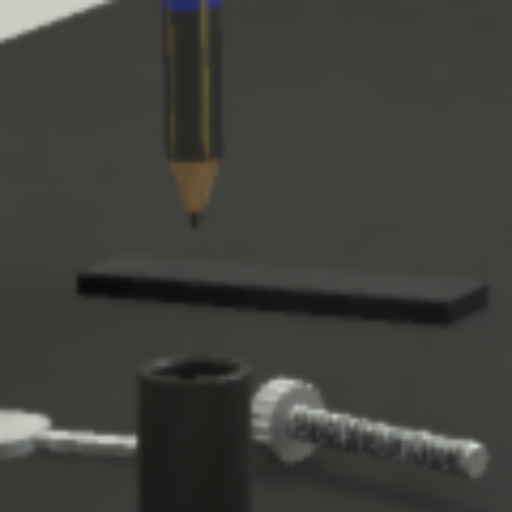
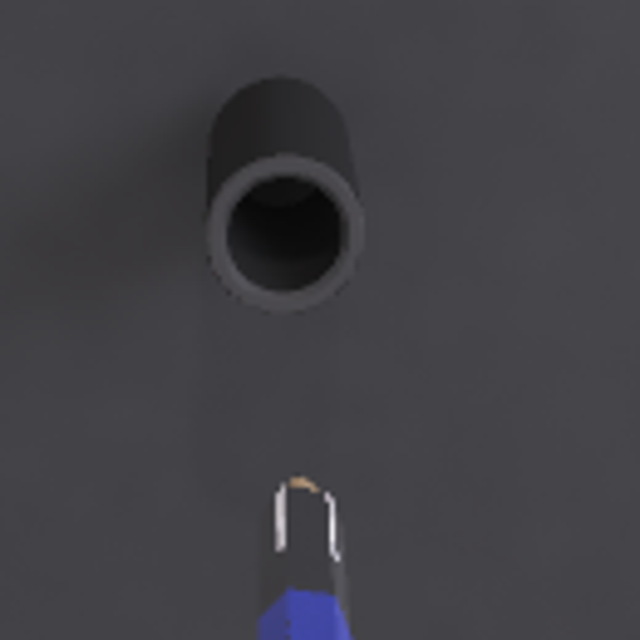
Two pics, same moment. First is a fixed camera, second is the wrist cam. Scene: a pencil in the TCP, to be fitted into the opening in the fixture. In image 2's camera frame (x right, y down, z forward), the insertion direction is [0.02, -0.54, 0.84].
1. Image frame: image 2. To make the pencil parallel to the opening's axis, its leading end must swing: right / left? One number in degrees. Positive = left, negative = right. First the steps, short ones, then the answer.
Leading end at (298,477)
20 mm back along its center line: (301,567)
If it were straight, that would be at (304,567)
The difference has a component of 2.5 px left
At about 10.82 px/mm, that's 2.5 / 10.82 = 0.2 mm
Its back end leans asin(0.2 / 20) = 1° that way, so its leading end points right
=> 1
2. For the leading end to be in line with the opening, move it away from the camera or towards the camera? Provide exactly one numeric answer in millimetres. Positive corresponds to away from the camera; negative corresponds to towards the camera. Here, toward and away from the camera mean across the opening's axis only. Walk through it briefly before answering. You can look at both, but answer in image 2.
Image 2: leading end at (298,477), opening at (284,237)
Image 1: leading end at (195,227), opening at (193,367)
Let g be the gap along the axis, d the offset away from image 2's camera, and s the offset to the right in image 2
s ≈ -0.2 mm
In image 2 it looks 23.5 mm out along the axis: 0.3 g + 0.95 d = 23.5
In image 1 it looks 20.2 mm out along the axis: 0.97 g - 0.23 d + 0.01 s = 20.2
Solving: g = 24.8 mm, d = 16.9 mm
=> -16.9
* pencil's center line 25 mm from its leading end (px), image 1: (191,54)
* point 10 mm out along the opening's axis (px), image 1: (192,303)
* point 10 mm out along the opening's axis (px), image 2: (286,267)
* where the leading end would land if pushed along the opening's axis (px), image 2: (292,386)
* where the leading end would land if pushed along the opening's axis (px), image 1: (197,394)
